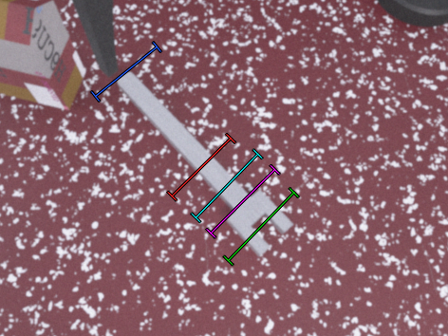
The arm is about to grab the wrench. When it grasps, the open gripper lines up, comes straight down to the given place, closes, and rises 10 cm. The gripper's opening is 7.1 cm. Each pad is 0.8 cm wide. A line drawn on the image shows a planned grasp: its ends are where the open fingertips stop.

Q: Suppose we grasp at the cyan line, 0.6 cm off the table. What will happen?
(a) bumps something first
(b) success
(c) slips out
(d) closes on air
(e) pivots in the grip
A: b
